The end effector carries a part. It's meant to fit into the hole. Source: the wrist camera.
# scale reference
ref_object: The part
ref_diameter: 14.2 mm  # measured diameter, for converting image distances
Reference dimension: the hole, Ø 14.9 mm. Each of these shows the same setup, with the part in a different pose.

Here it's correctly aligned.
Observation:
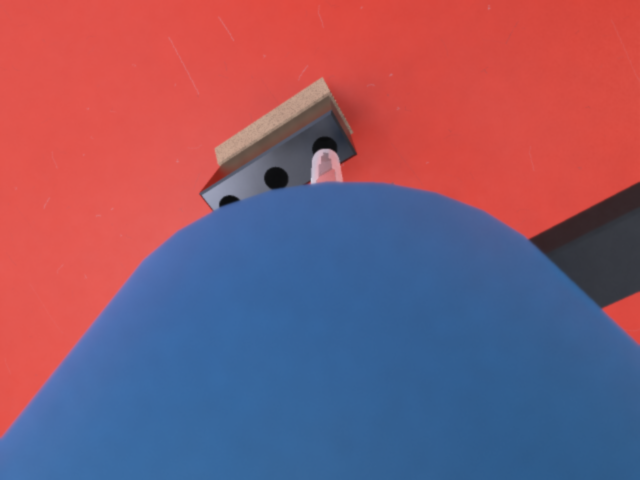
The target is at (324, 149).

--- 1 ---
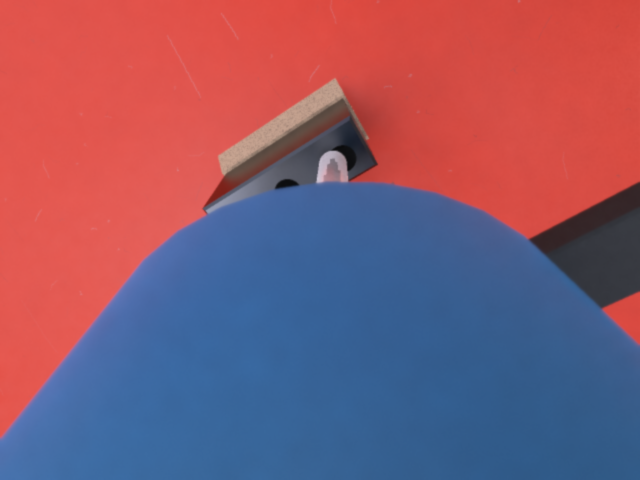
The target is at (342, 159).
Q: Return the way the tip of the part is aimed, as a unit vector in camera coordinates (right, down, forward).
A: [0.04, -0.44, 0.90]

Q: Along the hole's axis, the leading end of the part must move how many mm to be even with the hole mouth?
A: 1 mm

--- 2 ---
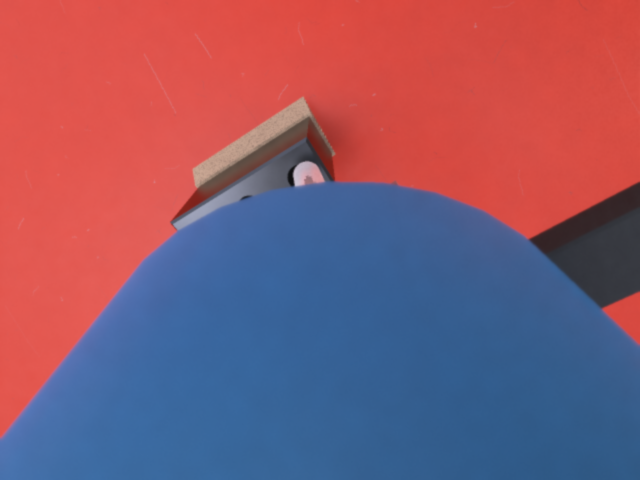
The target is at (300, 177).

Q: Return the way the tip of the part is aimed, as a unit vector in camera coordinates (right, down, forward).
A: [-0.10, -0.39, 0.92]

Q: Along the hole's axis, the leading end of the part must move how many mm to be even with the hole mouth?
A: 9 mm

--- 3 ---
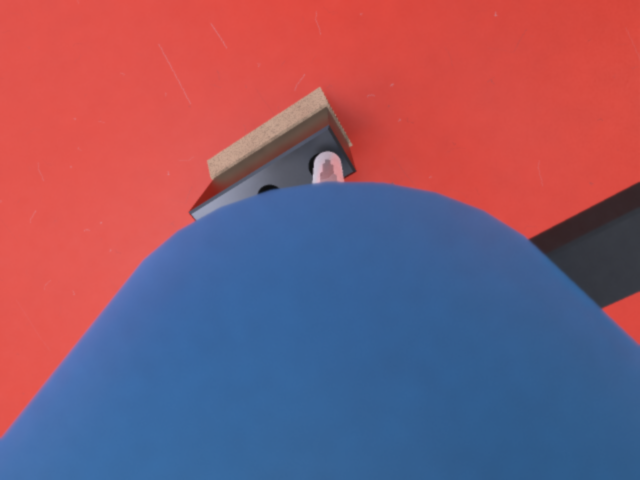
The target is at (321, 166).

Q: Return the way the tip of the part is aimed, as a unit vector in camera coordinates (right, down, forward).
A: [0.01, -0.43, 0.90]

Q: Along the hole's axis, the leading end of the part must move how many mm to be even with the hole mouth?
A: 8 mm

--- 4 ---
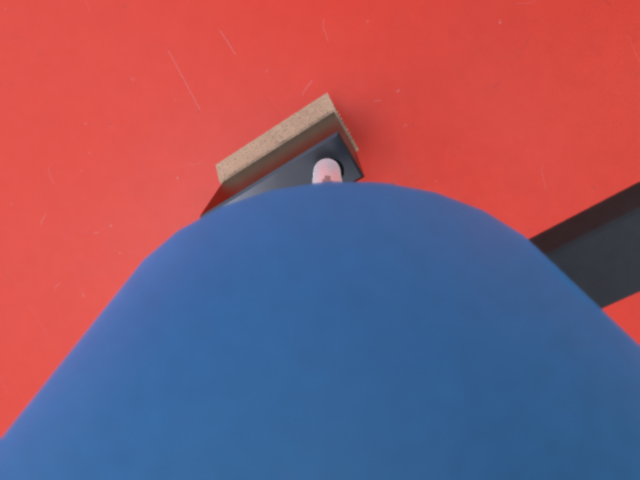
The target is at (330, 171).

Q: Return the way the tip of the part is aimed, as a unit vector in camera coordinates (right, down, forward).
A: [0.01, -0.40, 0.92]

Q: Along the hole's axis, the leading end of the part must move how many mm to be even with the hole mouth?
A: 12 mm

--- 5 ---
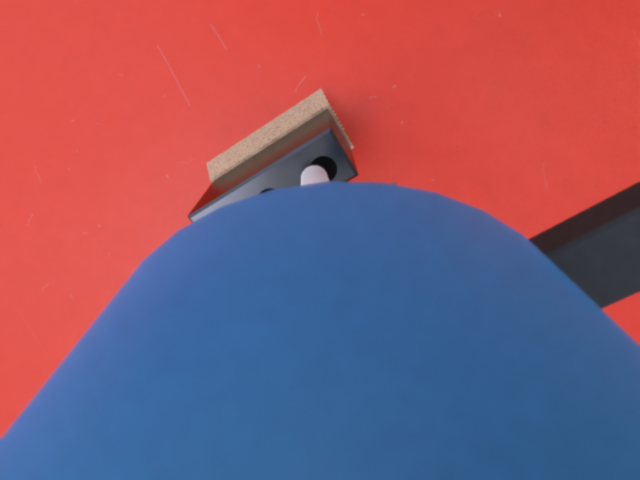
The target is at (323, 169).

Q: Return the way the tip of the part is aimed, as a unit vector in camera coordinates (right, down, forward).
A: [-0.06, -0.36, 0.93]

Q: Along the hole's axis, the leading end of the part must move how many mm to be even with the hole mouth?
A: 4 mm

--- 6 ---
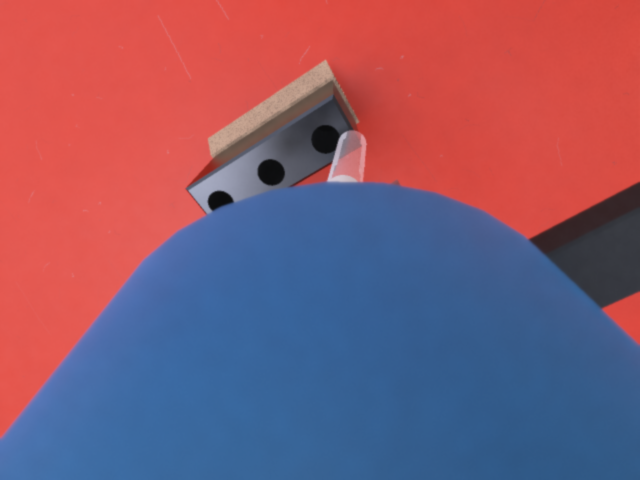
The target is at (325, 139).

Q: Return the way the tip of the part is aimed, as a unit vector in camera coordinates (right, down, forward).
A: [0.13, -0.53, 0.84]

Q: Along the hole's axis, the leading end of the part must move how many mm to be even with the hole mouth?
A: Unclear from nearly end-on: roughly 0 to 6 mm. A side view would settle it.

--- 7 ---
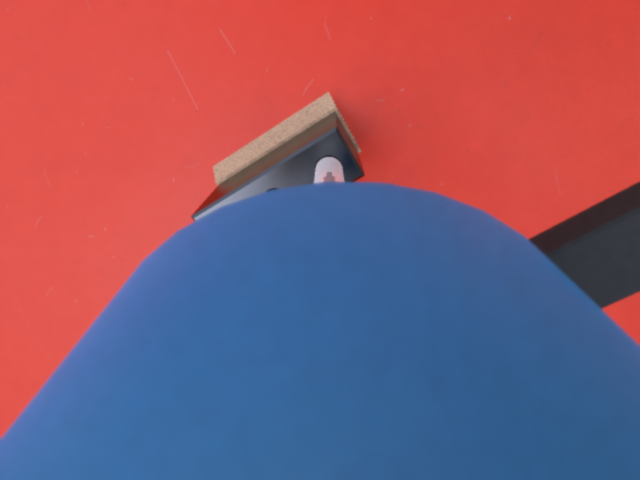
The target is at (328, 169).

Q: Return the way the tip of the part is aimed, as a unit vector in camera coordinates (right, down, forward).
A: [0.02, -0.41, 0.91]

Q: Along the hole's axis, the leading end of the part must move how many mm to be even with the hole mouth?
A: Unclear from nearly end-on: roughly 0 to 3 mm. A side view would settle it.
